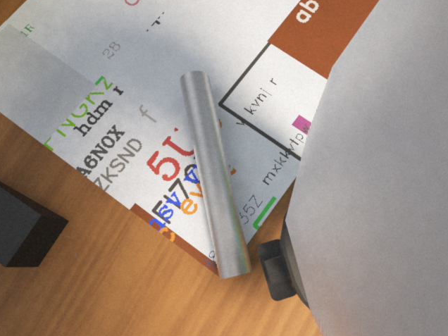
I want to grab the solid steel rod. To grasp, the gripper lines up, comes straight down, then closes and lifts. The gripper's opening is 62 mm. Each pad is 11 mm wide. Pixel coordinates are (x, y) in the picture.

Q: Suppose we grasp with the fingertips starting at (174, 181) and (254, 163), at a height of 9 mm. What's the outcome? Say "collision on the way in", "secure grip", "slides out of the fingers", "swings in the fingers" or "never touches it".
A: secure grip
